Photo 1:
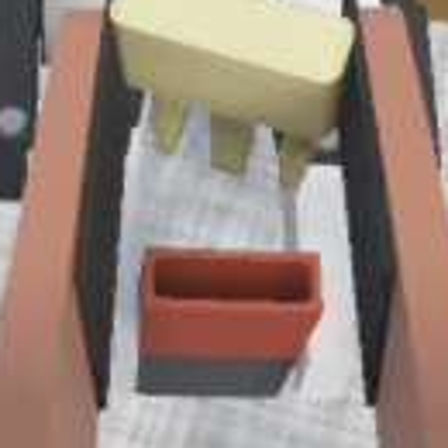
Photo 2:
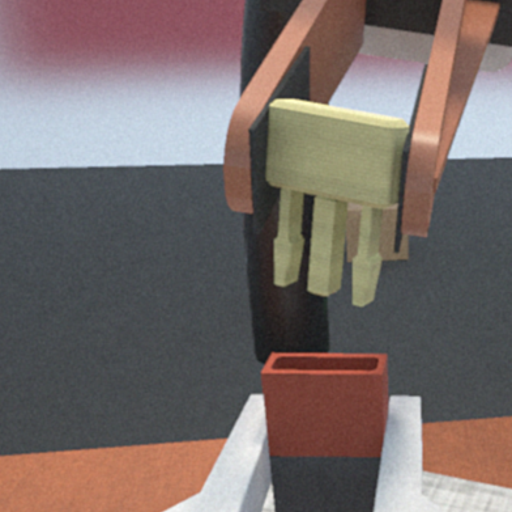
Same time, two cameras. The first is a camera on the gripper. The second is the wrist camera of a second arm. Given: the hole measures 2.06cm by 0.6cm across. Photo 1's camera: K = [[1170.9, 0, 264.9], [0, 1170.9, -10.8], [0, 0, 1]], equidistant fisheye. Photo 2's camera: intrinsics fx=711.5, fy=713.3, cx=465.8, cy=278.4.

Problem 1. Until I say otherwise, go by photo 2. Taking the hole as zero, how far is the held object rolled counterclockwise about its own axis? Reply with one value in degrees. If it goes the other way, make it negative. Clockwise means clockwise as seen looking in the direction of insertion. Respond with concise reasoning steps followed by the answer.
Across its tip, its midline runs from (281, 280) to (368, 303)
Matched to the hole, that would run from (274, 285) to (372, 298)
So it's rolled about 19° clockwise
Final answer: -19
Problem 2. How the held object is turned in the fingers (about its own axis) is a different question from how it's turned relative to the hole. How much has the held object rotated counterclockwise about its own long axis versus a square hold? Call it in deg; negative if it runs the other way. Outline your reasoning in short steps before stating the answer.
Across its tip, its midline runs from (281, 280) to (368, 303)
Square in the fingers, that would run from (274, 285) to (372, 298)
So it's rolled about 19° clockwise
Final answer: -19
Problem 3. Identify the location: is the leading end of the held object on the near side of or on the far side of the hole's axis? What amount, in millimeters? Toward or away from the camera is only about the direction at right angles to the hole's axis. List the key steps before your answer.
Photo 2: tip at (324, 291), hole at (325, 363)
Photo 1: tip at (232, 158), hole at (233, 279)
Let g be the gap along the axis, d the offset away from photo 2's camera, and s the offset to the right in photo 2
s ≈ 0.5 mm
In photo 2 it looks 12.6 mm out along the axis: 0.9 g + 0.45 d = 12.6
In photo 1 it looks 13.7 mm out along the axis: 0.4 g - 0.8 d - 0.45 s = 13.7
Solving: g = 18.2 mm, d = -8.3 mm
Final answer: Near side, 8.3 mm
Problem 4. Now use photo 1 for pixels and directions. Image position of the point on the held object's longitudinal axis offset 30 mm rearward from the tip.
(231, 24)
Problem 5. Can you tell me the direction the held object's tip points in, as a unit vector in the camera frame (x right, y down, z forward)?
[-0.02, 0.55, 0.83]
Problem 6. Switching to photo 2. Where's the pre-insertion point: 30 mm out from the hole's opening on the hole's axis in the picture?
(316, 215)
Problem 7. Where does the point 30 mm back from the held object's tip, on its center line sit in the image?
(338, 120)
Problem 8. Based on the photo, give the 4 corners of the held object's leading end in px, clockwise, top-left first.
(274, 283), (288, 277), (374, 299), (361, 306)
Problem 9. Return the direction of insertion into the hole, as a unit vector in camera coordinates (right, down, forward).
[-0.01, 0.94, 0.34]
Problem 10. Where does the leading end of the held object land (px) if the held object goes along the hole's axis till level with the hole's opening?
(329, 383)
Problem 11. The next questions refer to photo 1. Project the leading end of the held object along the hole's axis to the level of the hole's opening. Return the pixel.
(215, 223)
